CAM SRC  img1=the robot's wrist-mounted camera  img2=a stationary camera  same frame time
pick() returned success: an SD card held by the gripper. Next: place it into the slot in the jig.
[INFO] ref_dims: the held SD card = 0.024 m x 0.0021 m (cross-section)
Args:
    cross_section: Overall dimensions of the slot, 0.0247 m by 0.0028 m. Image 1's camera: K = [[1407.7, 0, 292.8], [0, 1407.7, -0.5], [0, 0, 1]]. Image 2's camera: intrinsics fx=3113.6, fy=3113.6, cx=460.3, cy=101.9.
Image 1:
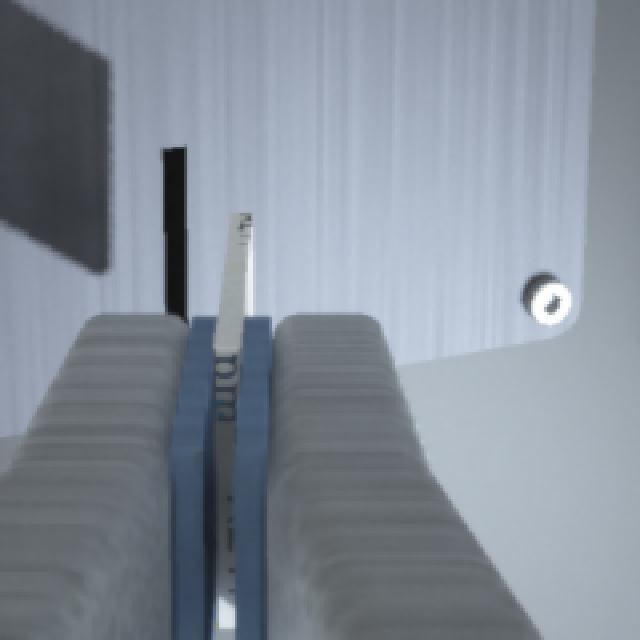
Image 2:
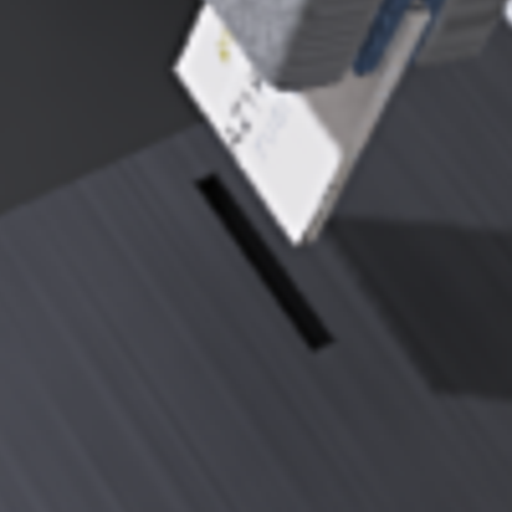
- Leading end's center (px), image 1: (242, 326)
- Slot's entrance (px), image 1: (175, 252)
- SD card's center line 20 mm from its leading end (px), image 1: (234, 419)
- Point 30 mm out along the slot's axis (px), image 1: (267, 367)
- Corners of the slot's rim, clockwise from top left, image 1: (161, 148), (186, 145), (189, 352), (165, 356)
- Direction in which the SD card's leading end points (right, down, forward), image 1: [0.00, -0.18, 0.98]
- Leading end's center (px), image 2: (243, 155)
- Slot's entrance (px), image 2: (263, 260)
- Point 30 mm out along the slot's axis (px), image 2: (264, 86)
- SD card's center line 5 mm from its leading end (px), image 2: (260, 121)
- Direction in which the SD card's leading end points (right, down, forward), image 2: [-0.37, 0.68, 0.63]
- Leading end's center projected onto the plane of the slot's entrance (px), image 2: (243, 258)
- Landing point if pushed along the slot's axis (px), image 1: (189, 260)
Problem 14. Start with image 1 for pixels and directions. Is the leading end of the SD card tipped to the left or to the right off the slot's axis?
Right
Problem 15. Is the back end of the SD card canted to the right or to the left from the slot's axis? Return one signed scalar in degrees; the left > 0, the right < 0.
21
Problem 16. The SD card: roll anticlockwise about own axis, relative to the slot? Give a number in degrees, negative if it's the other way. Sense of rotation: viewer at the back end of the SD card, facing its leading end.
0
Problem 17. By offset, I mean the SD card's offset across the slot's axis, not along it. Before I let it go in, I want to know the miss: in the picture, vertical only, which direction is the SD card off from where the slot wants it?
Down
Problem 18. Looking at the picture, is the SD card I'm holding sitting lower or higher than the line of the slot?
lower
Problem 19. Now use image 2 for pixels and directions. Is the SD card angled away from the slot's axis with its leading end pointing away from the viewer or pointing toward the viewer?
Toward
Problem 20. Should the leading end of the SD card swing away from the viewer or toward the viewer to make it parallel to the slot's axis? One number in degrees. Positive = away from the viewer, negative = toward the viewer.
9
